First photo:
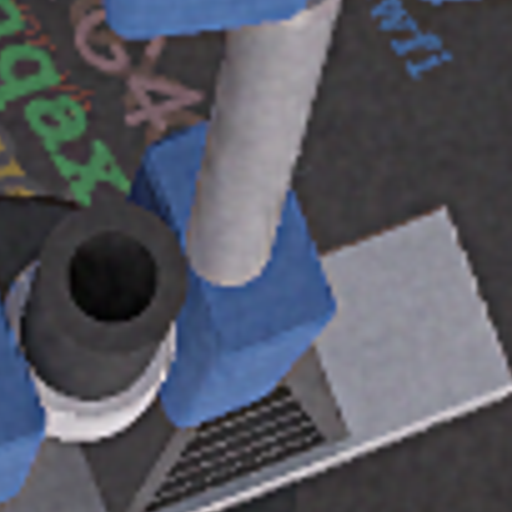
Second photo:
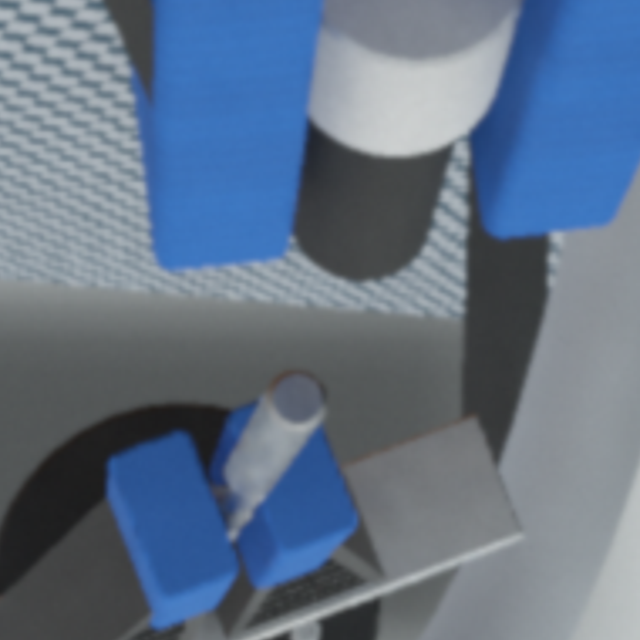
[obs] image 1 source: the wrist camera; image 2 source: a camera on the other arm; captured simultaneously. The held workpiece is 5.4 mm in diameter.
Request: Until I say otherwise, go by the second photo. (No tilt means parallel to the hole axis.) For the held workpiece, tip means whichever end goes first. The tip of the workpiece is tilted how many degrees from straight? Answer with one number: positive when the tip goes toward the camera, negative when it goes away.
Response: +10°
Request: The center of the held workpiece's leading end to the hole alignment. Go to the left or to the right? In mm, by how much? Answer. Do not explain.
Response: 2.1 mm right
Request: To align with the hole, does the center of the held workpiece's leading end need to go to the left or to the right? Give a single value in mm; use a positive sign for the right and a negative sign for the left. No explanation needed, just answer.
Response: 2.1
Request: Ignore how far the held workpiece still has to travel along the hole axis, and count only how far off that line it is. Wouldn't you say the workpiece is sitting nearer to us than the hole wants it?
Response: Yes
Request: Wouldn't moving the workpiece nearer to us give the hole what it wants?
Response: No
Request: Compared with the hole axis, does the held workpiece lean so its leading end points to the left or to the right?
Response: right
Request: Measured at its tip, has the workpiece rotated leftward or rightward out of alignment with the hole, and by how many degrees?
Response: Rightward, 6°
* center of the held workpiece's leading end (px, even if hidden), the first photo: x=226, y=249
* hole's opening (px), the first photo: x=112, y=277
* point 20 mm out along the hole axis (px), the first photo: x=142, y=208
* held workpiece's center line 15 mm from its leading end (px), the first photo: x=254, y=136
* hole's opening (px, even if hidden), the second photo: x=360, y=216
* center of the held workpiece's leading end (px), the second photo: x=297, y=399
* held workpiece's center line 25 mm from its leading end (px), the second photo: x=260, y=458
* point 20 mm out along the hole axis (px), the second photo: x=334, y=338
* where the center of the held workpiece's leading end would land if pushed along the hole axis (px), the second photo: x=319, y=276
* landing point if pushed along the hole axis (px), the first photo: x=184, y=319
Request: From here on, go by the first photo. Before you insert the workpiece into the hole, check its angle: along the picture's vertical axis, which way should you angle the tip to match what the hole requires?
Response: Up
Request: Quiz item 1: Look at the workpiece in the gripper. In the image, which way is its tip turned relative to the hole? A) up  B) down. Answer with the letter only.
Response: B
